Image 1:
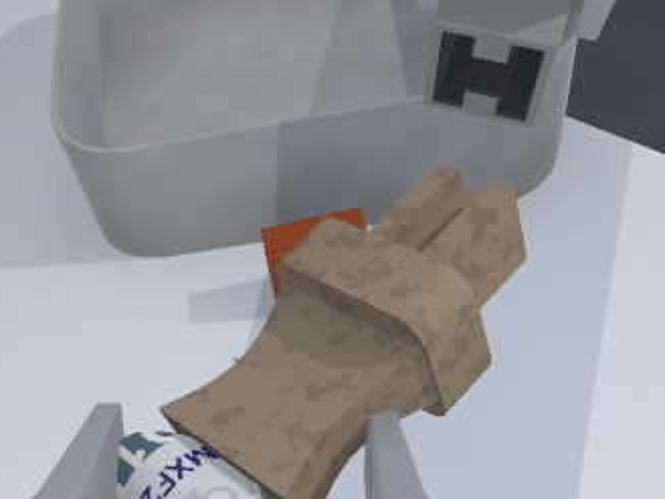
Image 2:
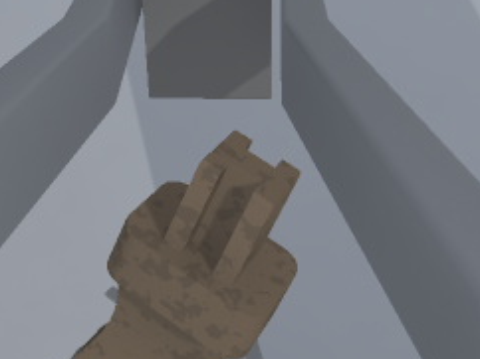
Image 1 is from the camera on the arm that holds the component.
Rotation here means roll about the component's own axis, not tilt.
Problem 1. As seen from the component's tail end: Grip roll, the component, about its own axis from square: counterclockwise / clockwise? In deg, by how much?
24 degrees counterclockwise
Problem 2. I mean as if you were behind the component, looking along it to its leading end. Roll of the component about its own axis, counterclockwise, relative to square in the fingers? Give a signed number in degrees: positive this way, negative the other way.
24
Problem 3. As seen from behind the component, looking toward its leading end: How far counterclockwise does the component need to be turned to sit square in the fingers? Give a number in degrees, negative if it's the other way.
-24
